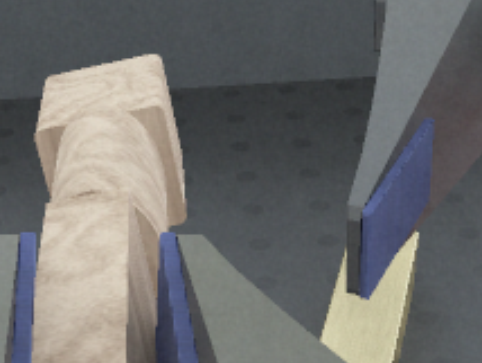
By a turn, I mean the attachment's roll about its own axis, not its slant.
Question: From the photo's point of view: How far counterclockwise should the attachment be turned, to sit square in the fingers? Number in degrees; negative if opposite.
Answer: -14
